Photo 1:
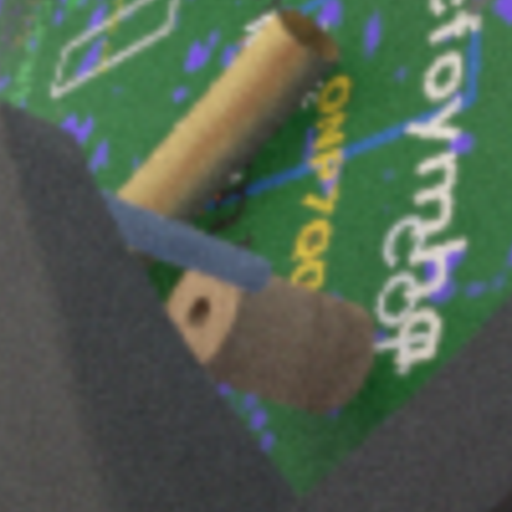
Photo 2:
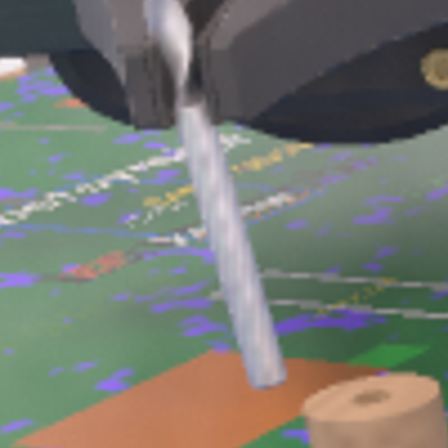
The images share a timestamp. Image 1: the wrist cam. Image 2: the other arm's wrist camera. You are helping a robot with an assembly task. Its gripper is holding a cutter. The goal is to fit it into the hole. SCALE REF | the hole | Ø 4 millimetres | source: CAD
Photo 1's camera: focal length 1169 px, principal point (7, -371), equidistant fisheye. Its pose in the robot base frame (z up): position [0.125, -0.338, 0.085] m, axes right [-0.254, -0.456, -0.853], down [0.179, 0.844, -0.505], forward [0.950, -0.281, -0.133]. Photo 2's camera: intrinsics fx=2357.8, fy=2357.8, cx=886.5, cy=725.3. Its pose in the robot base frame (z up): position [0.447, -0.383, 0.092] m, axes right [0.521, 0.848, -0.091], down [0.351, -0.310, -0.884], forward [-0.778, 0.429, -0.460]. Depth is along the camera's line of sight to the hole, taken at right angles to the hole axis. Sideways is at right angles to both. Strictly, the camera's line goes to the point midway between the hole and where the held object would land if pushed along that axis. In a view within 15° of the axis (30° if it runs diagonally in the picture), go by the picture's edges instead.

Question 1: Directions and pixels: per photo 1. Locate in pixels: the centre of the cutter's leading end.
(259, 277)
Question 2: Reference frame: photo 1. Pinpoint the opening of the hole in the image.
(198, 313)
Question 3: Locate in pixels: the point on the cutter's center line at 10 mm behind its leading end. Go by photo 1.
(182, 245)
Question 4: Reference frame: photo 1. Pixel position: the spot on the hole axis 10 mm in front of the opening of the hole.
(118, 284)
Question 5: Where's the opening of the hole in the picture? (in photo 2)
(371, 397)
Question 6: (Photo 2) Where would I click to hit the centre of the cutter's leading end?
(270, 384)
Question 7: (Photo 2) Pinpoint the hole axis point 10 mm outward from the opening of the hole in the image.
(351, 298)
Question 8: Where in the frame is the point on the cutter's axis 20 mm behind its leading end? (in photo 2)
(212, 182)
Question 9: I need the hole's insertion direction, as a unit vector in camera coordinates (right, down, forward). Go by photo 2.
[0.09, 0.88, 0.46]
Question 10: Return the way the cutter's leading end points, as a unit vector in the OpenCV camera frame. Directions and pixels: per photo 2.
[0.17, 0.90, 0.40]
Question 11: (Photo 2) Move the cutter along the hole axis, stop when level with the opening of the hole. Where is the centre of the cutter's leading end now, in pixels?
(272, 394)
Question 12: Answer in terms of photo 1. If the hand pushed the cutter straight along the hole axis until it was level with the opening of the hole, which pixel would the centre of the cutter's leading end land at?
(268, 280)
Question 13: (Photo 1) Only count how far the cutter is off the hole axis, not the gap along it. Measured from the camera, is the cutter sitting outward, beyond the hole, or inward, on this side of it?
Inward
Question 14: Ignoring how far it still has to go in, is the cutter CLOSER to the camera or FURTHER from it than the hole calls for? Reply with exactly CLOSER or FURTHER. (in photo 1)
CLOSER
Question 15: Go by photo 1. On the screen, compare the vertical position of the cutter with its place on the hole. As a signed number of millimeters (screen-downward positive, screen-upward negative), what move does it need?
+6 mm
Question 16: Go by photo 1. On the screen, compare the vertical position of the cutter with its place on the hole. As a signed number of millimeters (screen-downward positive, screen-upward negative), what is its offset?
-6 mm
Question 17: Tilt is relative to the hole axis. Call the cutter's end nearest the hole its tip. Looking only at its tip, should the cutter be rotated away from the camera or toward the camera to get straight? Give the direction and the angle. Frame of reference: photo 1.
Toward the camera, 5.7°
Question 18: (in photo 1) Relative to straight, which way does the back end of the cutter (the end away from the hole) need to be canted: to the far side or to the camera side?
Far side
